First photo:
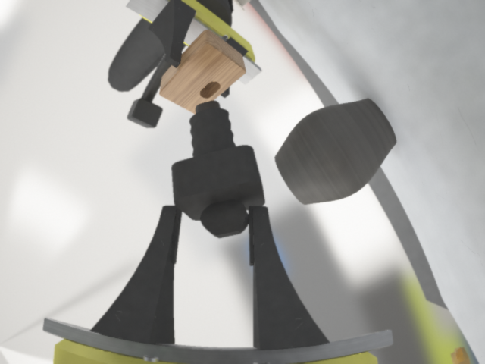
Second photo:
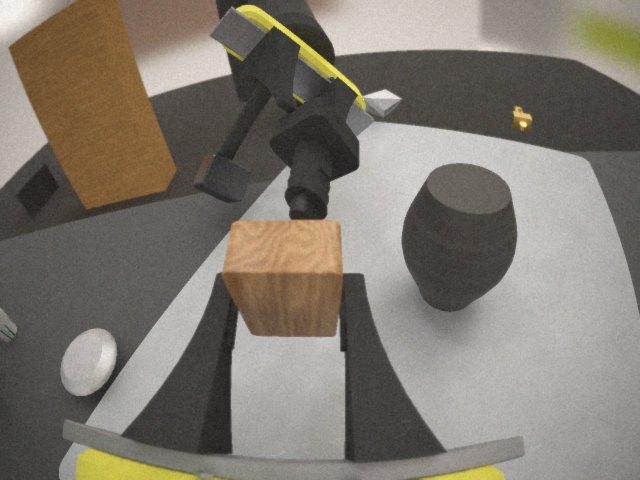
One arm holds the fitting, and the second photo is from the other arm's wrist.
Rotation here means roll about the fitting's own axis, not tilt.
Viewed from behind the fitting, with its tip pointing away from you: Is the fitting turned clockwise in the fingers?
No

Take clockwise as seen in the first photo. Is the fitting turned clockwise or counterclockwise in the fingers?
Counterclockwise

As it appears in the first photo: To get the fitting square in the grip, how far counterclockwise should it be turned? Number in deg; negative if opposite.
-9

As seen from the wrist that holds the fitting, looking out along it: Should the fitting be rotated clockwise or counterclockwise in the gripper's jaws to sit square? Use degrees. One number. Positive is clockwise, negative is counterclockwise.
9
